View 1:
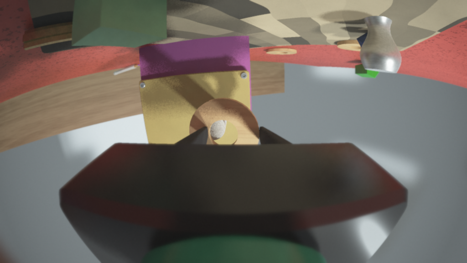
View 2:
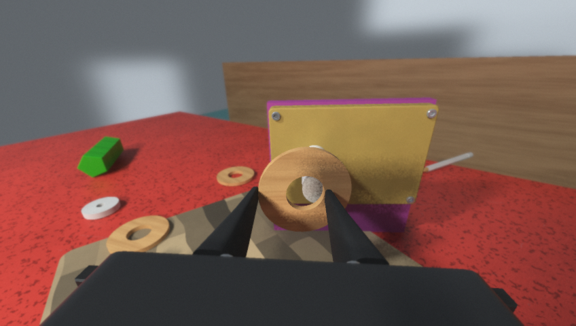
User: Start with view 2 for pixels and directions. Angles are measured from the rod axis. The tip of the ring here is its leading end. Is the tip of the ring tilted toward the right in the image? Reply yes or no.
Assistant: no
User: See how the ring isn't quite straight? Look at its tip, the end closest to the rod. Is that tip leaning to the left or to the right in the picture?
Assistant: Left
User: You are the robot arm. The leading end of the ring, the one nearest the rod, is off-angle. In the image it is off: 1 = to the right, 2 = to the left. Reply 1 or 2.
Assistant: 2
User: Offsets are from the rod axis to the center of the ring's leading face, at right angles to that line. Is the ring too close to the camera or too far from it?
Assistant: Too close
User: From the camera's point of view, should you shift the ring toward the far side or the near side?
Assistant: The far side
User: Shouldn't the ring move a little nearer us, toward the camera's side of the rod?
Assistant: No
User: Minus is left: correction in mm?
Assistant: 9 mm
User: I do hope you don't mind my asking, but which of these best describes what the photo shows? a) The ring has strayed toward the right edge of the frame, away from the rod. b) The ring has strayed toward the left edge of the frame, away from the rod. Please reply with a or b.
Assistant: b
